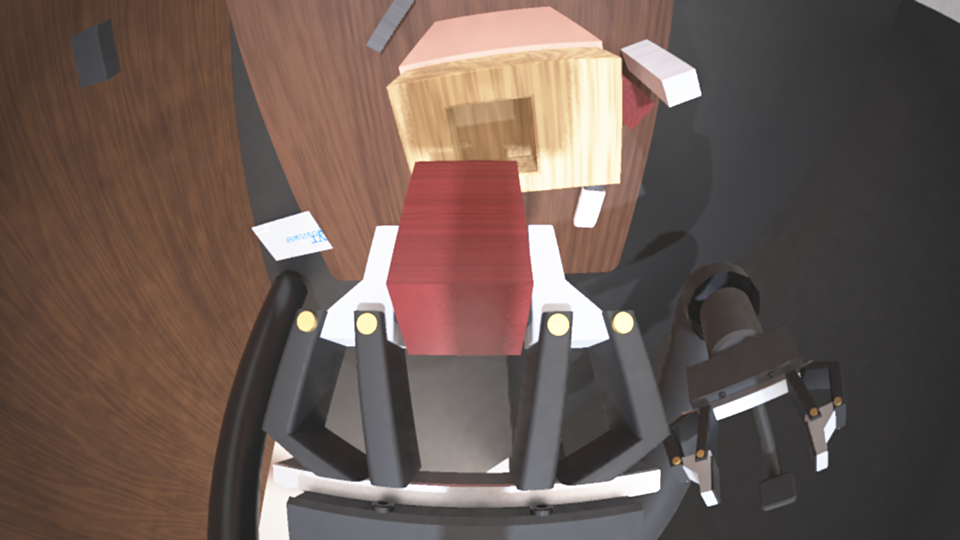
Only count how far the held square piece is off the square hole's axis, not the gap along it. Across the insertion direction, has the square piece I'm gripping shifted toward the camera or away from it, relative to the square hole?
It has shifted away from the camera.
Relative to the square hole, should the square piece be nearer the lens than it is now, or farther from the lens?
Nearer
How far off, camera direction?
9.6 mm too far from the camera.
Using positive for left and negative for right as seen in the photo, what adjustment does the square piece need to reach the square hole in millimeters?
-7.7 mm
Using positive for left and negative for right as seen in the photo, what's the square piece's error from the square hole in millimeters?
+7.7 mm
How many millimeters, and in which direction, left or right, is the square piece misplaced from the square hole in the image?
7.7 mm, left
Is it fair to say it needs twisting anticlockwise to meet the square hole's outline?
Yes
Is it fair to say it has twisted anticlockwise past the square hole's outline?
No
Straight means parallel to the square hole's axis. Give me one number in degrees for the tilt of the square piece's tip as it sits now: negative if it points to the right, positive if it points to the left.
+1.6°
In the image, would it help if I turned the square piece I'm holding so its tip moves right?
Yes
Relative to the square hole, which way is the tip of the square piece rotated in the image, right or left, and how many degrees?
Left, 1.6 degrees
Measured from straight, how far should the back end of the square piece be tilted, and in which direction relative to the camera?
6.8°, toward the camera
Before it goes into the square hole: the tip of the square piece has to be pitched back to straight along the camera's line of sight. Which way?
Away from the lens
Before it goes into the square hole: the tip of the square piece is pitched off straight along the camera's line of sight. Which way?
Toward the lens
